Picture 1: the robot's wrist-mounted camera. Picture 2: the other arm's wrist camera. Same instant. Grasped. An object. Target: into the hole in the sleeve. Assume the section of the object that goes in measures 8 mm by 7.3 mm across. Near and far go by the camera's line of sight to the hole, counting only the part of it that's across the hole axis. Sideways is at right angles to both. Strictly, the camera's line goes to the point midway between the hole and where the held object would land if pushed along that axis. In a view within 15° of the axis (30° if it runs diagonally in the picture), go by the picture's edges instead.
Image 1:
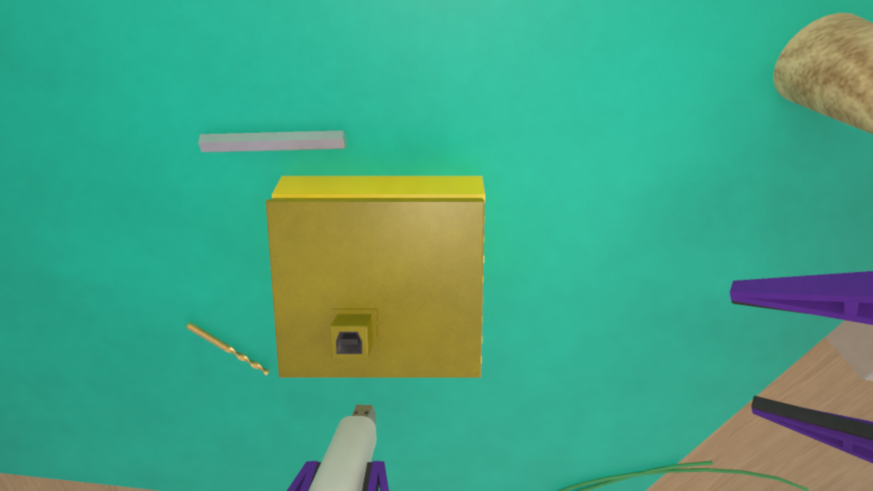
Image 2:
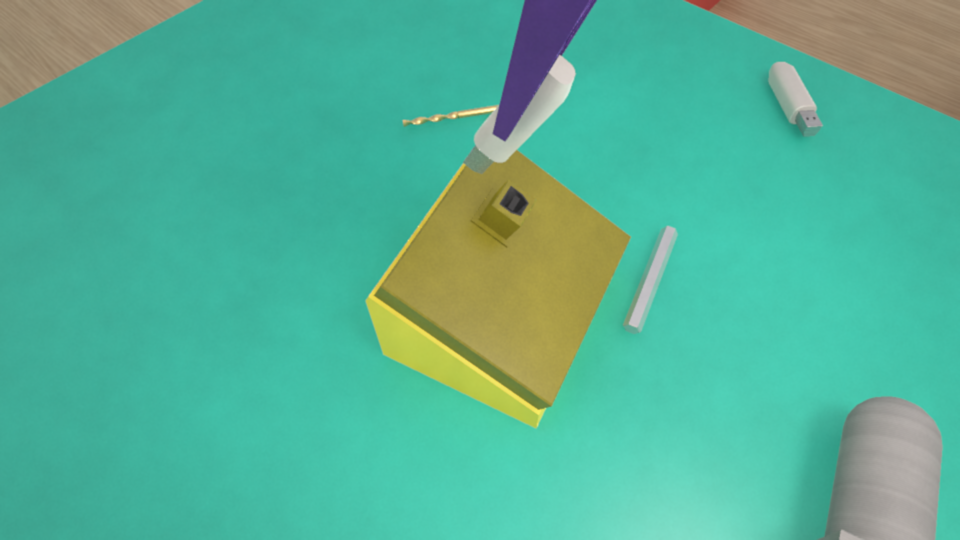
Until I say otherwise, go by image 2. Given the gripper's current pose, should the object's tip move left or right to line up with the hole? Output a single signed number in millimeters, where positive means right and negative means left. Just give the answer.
19.0
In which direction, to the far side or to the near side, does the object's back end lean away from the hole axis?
far side
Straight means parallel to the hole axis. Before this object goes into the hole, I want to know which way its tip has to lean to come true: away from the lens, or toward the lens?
Away from the lens
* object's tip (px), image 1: x=364, y=414
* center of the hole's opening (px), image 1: x=349, y=342
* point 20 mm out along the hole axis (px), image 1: x=337, y=367
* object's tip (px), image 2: x=476, y=162
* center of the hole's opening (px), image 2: x=515, y=202
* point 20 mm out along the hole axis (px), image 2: x=541, y=176
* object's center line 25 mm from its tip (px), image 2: x=513, y=121
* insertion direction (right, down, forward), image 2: [-0.37, 0.32, 0.87]
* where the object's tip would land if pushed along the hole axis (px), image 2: x=460, y=183
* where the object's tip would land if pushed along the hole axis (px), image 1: x=370, y=392
